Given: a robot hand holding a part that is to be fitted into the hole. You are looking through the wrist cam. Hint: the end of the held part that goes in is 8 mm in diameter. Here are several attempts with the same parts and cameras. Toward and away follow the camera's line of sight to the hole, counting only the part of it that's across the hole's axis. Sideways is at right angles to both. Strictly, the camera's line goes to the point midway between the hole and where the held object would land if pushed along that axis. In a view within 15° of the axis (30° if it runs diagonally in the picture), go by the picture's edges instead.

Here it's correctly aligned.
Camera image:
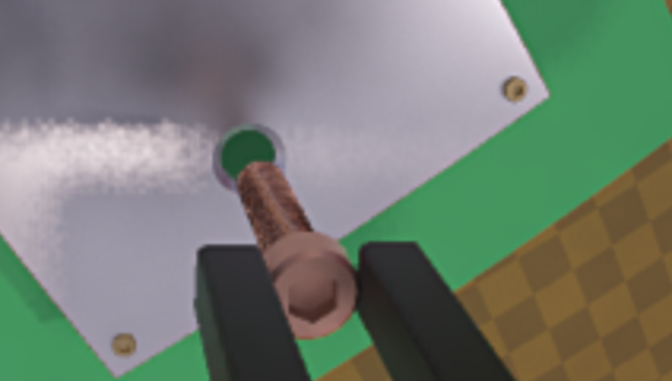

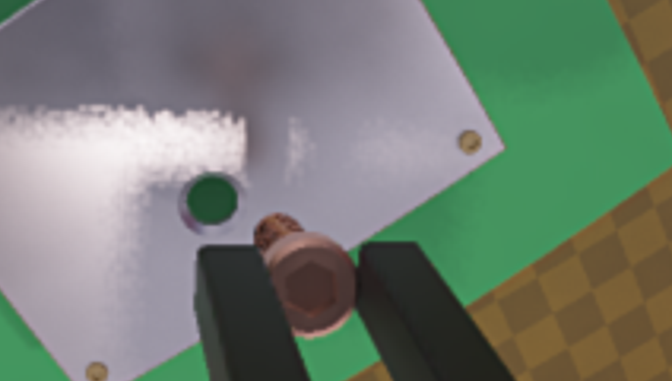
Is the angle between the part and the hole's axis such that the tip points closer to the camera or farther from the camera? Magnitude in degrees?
Farther, 12.4°
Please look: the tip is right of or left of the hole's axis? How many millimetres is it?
Right, 9.3 mm
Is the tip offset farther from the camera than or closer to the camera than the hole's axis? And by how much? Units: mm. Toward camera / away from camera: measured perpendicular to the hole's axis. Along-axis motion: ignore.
Closer, 0.3 mm
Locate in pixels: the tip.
x=277, y=236
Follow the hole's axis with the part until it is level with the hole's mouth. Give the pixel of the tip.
x=263, y=190

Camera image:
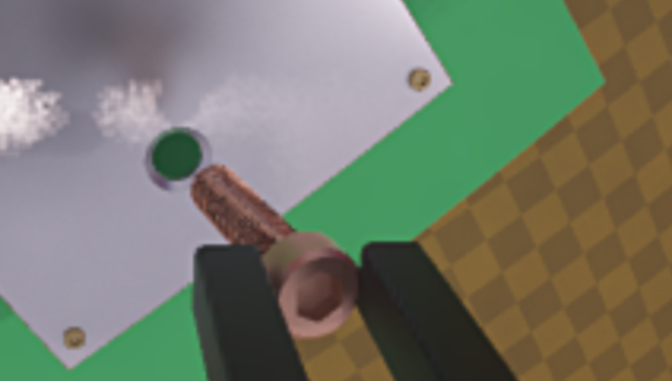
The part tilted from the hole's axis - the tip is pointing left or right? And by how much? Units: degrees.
Left, 5.6°
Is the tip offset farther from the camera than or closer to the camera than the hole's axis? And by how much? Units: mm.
Closer, 4.5 mm
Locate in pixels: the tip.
x=213, y=186
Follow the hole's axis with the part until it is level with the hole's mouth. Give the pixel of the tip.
x=178, y=132

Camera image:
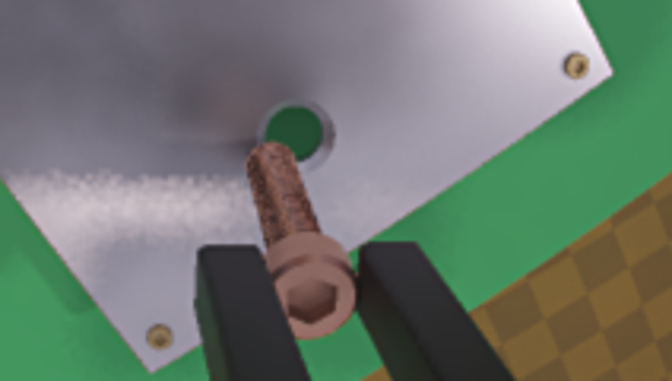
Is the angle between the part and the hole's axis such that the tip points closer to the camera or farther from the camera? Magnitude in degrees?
Closer, 5.5°
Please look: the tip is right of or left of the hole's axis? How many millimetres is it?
Left, 5.4 mm
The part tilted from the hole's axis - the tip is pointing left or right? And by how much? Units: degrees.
Right, 3.1°
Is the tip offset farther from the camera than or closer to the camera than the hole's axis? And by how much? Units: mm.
Farther, 1.5 mm
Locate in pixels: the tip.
x=270, y=164
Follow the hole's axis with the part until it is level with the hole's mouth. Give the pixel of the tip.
x=269, y=161

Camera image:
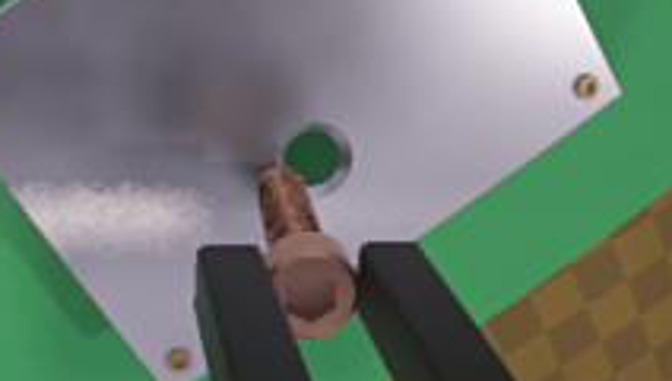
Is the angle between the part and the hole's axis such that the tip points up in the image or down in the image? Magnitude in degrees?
Down, 0.3°
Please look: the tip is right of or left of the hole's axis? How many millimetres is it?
Left, 5.3 mm
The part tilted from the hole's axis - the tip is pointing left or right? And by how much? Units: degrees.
Right, 5.1°
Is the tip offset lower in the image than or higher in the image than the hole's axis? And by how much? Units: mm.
Lower, 4.3 mm
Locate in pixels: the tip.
x=280, y=189
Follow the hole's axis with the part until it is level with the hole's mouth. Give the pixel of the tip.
x=279, y=187

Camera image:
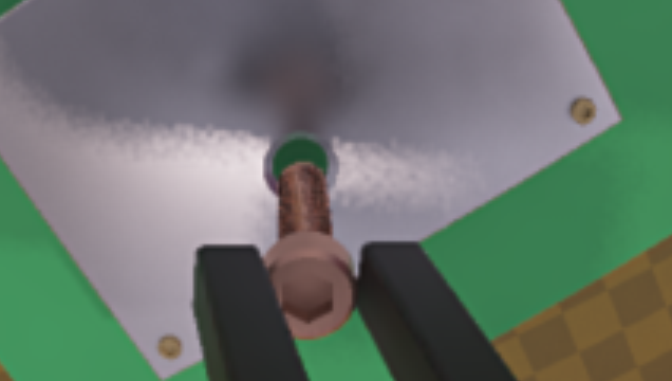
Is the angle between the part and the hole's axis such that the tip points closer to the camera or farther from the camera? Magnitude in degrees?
Farther, 0.1°
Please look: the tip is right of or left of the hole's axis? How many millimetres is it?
Right, 0.2 mm
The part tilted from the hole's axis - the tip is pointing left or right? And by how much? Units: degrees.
0.0°
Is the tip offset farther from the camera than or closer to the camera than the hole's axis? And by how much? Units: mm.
Farther, 0.2 mm
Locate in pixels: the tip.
x=302, y=185
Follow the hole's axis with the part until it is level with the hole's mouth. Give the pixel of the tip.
x=301, y=169
